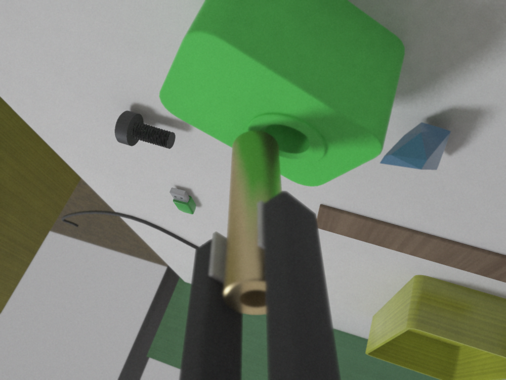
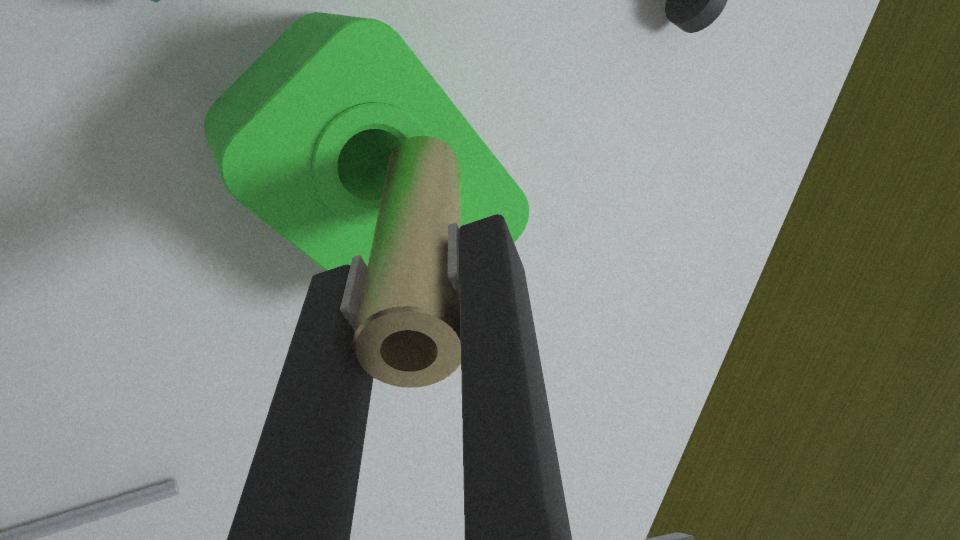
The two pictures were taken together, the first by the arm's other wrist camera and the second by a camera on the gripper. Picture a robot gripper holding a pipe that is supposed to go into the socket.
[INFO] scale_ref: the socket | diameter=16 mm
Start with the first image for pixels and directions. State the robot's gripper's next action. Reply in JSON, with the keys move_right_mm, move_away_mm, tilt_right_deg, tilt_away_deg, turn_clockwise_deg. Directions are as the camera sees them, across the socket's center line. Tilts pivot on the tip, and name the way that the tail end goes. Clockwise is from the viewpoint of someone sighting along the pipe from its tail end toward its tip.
{"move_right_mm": 8.5, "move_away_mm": -4.7, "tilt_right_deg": -14, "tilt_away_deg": 23, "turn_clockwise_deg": 0}
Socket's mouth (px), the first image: (285, 142)
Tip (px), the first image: (255, 149)
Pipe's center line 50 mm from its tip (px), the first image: (256, 275)
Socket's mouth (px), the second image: (375, 167)
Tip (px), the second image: (424, 169)
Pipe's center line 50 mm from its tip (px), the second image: (411, 320)
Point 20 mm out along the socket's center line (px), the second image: (409, 193)
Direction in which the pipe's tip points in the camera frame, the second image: [-0.04, -0.59, 0.81]
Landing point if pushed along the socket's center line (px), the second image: (417, 165)
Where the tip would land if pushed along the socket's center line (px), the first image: (258, 140)
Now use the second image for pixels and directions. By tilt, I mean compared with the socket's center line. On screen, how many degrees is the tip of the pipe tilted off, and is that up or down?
10°, up
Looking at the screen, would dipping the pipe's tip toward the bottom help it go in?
Yes
